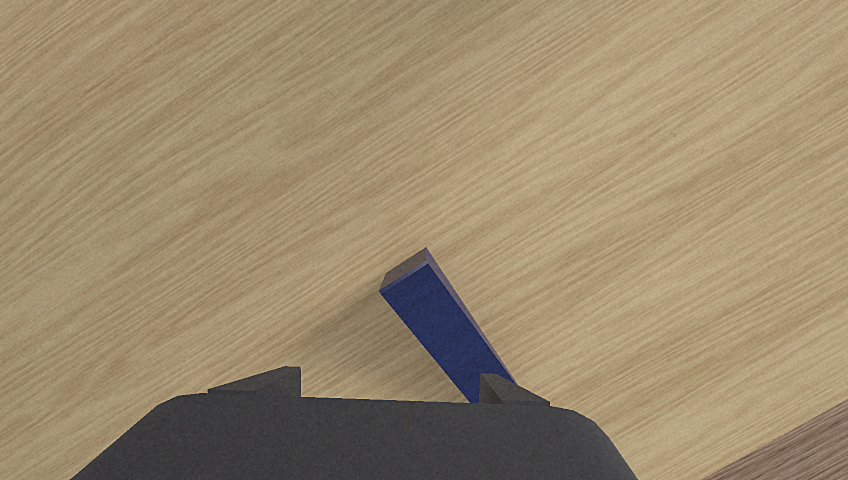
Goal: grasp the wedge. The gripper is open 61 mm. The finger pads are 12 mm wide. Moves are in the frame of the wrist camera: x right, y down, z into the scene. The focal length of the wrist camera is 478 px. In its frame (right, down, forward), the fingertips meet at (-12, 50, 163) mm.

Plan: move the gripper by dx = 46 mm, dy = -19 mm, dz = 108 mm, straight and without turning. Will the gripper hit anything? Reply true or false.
true
